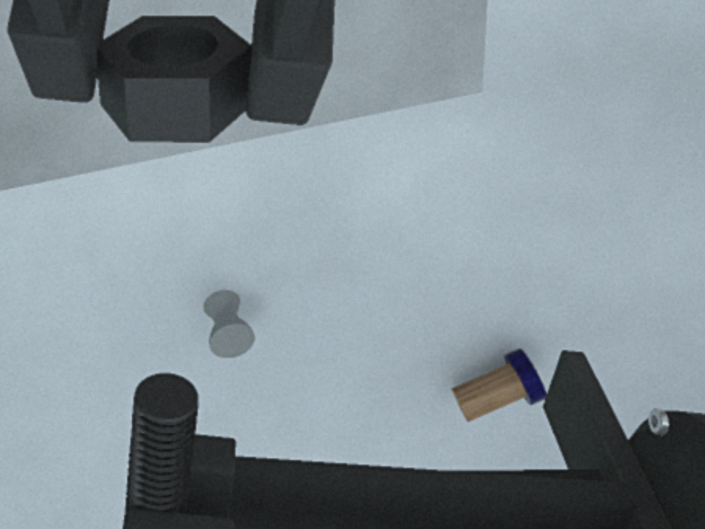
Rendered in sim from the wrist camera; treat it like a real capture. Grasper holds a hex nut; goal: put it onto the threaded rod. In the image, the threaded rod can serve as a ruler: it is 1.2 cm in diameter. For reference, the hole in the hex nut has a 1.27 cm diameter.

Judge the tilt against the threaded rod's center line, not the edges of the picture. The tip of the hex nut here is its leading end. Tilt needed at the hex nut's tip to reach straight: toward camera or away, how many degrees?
Toward, 4.6°
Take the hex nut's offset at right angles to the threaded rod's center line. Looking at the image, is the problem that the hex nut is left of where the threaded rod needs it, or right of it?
It's left of it.
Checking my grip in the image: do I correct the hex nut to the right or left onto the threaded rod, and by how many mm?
Right, 3 mm
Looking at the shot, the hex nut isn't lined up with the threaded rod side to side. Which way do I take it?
Right
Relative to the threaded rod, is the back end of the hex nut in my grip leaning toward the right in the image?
No
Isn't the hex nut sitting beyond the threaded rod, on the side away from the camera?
No
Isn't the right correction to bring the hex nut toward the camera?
No
